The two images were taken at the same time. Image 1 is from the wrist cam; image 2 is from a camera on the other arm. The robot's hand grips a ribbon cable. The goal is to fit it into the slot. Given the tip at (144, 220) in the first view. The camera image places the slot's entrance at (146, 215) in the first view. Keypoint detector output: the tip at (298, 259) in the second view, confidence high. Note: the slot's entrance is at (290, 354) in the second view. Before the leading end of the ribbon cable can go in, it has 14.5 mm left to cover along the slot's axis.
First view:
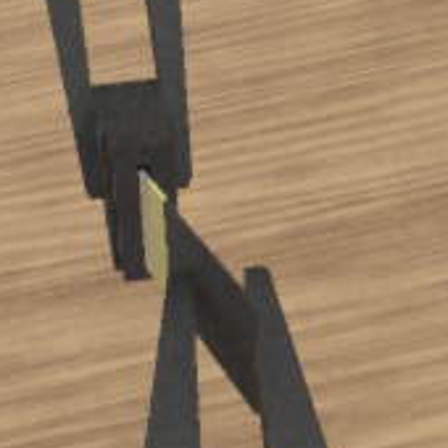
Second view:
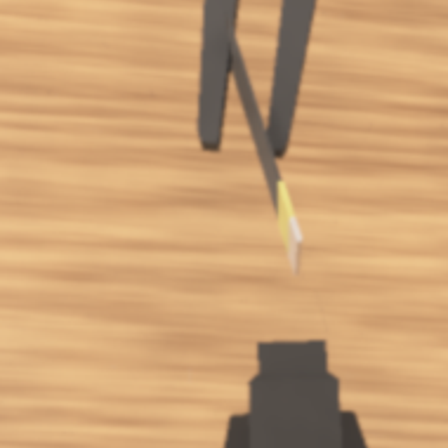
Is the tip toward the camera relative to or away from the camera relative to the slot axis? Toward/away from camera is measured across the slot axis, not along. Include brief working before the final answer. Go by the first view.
The first view: tip at (144, 220), slot at (146, 215)
The second view: tip at (298, 259), slot at (290, 354)
Let g be the gap along the axis, d the offset away from the first view's camera, and s the offset to the right in the first view
s ≈ -0.6 mm
In the first view it looks 0.7 mm out along the axis: 0.52 g + 0.86 d = 0.7
In the second view it looks 15.4 mm out along the axis: 0.99 g - 0.14 d + 0.02 s = 15.4
Solving: g = 14.4 mm, d = -7.9 mm
Answer: Toward

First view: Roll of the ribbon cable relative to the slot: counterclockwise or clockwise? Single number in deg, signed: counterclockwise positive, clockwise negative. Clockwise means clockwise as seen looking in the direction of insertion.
0

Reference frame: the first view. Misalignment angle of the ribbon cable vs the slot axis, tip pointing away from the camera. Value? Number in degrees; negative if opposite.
-4

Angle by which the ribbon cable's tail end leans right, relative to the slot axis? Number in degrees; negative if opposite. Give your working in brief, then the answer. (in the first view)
Tip at (144, 220)
30 mm back along its center line: (224, 321)
If it were straight, that would be at (172, 327)
The difference has a component of 52.3 px right
At about 7.04 px/mm, that's 52.3 / 7.04 = 7.4 mm
Its tail end leans asin(7.4 / 30) = 14° that way, so its tip points left
Answer: +14

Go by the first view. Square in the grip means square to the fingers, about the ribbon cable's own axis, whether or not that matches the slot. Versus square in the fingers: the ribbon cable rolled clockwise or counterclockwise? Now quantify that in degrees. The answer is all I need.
Clockwise, 1°
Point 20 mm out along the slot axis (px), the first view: (162, 274)
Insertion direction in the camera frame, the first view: [-0.18, -0.50, 0.85]
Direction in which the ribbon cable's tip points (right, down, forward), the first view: [-0.43, -0.48, 0.77]
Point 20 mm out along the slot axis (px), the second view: (285, 240)
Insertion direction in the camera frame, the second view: [0.03, 0.99, -0.14]
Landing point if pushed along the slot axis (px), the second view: (301, 347)
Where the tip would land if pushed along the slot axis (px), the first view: (134, 180)
